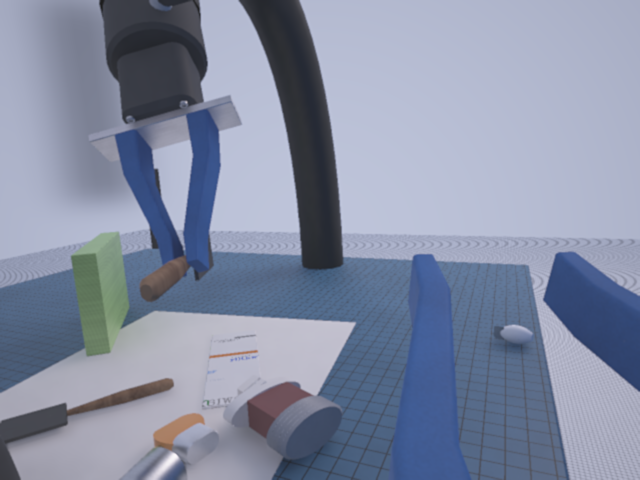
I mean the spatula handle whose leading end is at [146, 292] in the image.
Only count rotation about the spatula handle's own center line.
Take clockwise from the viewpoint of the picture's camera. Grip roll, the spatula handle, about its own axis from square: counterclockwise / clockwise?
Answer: Clockwise
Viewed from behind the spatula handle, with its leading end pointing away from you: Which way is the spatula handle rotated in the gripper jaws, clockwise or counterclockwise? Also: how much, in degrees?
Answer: Counterclockwise, 10 deg
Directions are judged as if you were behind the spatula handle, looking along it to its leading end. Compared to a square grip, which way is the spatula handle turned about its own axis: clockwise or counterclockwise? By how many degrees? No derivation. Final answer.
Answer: Counterclockwise, 10 deg
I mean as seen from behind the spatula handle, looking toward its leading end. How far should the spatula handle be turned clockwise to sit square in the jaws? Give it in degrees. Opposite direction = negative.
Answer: 10
